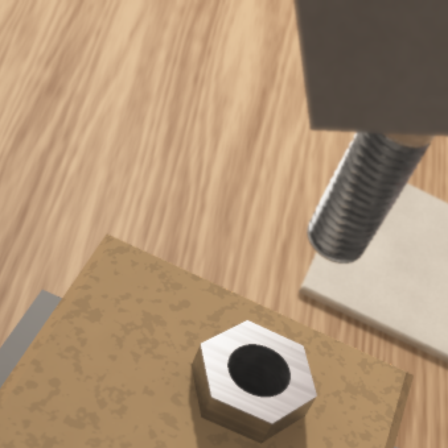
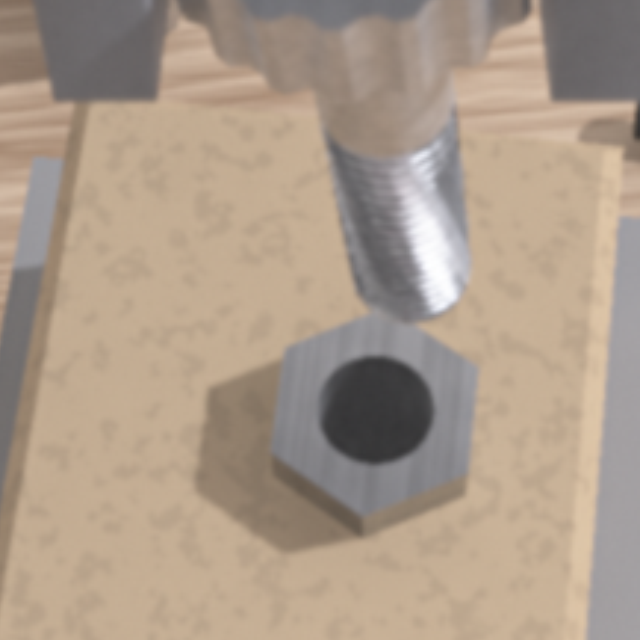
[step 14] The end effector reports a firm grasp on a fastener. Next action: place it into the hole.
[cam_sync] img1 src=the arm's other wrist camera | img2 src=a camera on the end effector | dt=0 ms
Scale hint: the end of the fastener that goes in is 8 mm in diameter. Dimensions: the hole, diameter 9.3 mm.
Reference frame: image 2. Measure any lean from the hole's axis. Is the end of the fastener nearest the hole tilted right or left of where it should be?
right
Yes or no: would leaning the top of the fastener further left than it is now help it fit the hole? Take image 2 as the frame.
no
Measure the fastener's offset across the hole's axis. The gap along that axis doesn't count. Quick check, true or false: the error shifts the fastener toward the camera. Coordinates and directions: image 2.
True
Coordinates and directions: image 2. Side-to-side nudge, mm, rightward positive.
-2.2 mm
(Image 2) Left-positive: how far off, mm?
-2.2 mm
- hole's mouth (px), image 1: (259, 370)
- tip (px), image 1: (335, 239)
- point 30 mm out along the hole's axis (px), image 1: (334, 227)
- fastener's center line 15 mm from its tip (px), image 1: (379, 161)
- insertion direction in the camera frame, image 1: [-0.42, 0.61, 0.67]
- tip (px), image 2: (411, 272)
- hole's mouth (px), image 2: (375, 409)
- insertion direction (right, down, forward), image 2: [0.00, 0.34, 0.94]
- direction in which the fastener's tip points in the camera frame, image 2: [0.09, 0.33, 0.94]
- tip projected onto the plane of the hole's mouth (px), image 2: (402, 423)
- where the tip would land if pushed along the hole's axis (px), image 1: (270, 361)
